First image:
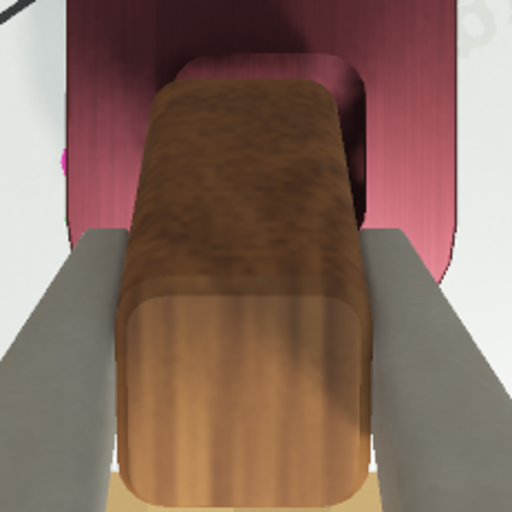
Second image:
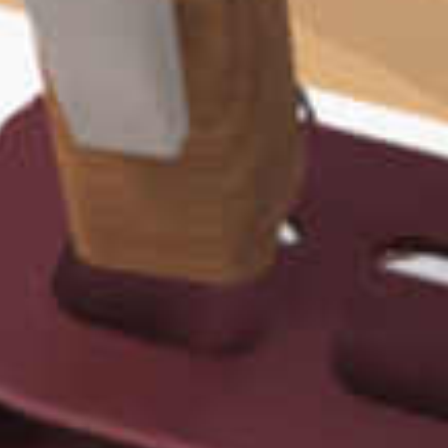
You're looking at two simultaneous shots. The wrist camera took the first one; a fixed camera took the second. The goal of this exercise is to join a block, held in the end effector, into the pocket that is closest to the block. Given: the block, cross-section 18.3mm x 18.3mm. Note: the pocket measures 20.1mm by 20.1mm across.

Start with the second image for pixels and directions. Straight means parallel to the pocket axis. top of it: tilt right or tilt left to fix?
right
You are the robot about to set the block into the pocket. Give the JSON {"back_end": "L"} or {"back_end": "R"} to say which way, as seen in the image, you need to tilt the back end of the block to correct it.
{"back_end": "R"}
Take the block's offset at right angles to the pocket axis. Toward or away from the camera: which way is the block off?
Away from the camera
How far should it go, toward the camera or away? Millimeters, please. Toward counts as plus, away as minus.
+2 mm
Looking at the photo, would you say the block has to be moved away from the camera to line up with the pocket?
No
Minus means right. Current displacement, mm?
-1 mm
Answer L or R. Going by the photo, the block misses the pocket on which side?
R
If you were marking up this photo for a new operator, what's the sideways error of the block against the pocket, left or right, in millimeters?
Right, 1 mm
